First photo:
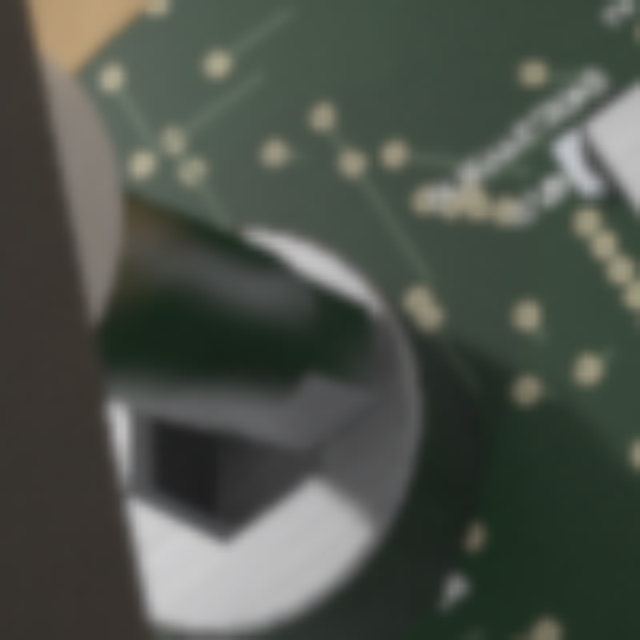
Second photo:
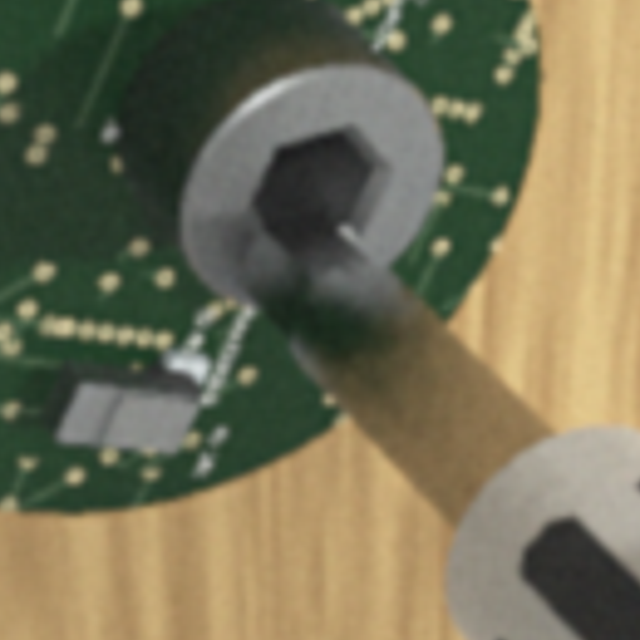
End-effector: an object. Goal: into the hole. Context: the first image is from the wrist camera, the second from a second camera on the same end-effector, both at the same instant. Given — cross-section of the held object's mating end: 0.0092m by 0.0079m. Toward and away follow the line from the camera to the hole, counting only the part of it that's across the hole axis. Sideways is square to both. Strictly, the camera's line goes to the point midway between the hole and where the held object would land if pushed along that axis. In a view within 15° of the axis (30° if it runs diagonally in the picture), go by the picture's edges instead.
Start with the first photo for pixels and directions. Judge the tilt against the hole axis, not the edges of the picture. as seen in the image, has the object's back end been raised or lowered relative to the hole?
it's been lowered.

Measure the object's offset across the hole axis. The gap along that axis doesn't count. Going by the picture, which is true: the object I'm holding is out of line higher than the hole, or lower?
higher

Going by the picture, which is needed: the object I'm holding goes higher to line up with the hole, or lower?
lower

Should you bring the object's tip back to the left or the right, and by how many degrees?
The left, 3°

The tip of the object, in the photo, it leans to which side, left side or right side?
right

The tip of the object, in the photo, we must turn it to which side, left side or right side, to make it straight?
left

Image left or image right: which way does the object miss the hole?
Image right

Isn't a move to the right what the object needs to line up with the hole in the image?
No
